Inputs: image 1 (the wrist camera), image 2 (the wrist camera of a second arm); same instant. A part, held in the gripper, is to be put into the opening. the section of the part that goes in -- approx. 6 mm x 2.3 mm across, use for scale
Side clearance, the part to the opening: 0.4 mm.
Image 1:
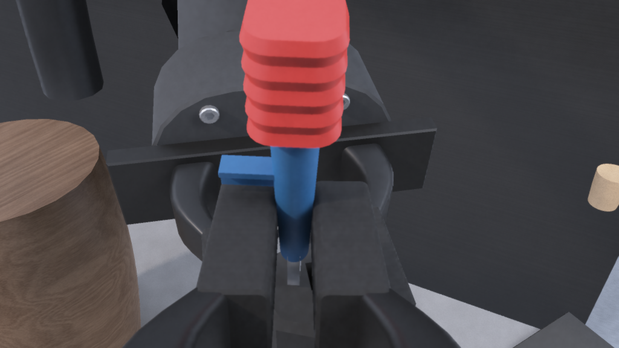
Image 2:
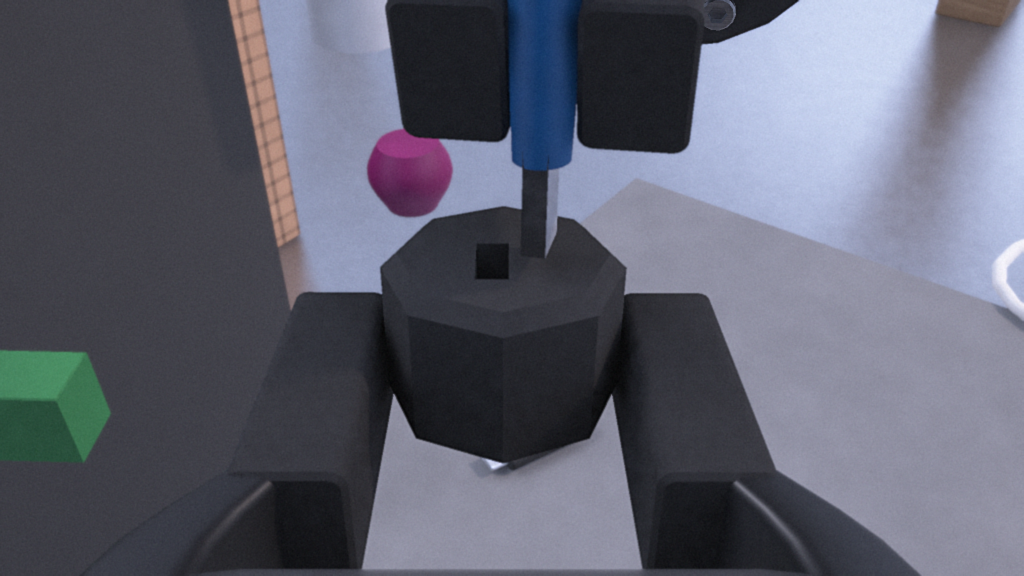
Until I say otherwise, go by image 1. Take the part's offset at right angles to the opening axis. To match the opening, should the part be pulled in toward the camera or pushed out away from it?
Pushed out
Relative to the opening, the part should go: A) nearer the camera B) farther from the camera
B
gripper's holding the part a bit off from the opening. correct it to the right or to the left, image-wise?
to the right
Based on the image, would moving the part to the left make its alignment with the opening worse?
Yes
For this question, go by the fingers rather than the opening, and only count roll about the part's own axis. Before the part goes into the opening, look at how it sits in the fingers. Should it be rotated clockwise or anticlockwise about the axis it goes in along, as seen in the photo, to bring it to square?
It should be rotated anticlockwise.
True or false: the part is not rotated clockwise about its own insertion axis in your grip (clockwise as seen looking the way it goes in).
False
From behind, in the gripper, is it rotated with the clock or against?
with
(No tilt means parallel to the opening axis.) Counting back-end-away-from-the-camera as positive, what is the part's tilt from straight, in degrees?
-4.5 degrees
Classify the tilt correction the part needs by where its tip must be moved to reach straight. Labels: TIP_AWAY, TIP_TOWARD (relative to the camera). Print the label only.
TIP_TOWARD
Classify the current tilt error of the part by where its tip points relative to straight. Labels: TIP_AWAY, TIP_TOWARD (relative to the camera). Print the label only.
TIP_AWAY
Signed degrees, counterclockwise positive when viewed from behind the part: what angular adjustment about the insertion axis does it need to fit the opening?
+12.8
